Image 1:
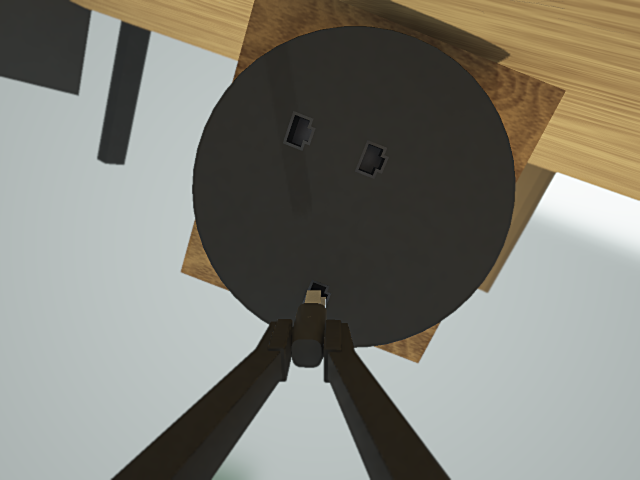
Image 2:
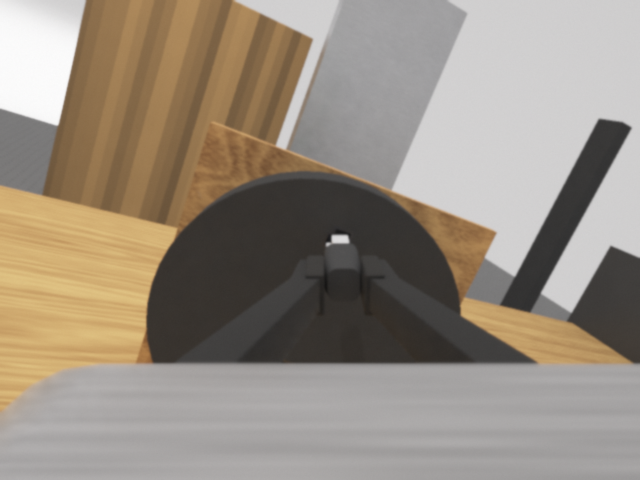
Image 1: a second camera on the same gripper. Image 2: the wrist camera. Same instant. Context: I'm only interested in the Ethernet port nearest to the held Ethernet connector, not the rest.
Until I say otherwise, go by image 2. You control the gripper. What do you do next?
Twist the held Ethernet connector 21° clockwise, as seen from its rear end. Then push it straight in.
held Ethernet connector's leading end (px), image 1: [314, 301]
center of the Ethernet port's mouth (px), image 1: [315, 295]
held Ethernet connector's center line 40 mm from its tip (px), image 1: [307, 350]
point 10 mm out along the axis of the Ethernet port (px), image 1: [313, 303]
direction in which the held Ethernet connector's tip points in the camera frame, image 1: [0.05, -0.28, 0.96]
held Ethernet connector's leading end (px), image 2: [339, 248]
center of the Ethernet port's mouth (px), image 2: [338, 243]
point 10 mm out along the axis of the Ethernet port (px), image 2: [340, 250]
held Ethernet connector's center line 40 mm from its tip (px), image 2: [343, 282]
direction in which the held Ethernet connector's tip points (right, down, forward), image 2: [0.00, -0.25, 0.97]
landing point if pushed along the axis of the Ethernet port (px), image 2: [338, 243]
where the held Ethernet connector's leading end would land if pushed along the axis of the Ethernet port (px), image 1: [315, 295]
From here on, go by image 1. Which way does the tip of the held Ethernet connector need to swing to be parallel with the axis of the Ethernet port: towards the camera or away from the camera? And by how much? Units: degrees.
0°
